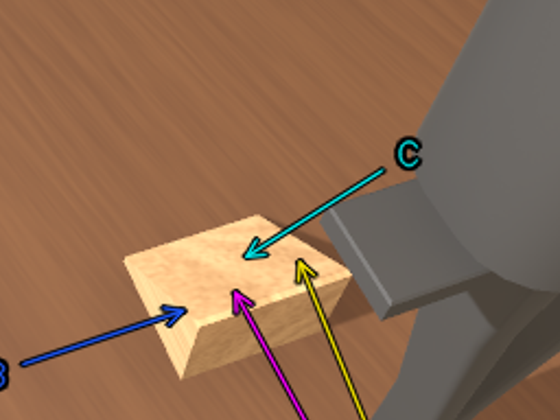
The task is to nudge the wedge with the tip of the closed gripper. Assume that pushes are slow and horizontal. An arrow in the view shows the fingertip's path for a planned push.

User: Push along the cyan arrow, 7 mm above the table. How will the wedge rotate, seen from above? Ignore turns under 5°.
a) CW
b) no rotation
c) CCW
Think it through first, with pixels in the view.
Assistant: The push goes from (382, 170) to (246, 256).
In the view, it goes mostly left.
The center of mass is at (236, 293). Projected to the push's height, it's at (233, 301).
The push's line passes above the center of mass.
Pushing left, above the center of mass, turns it counterclockwise.
Answer: c
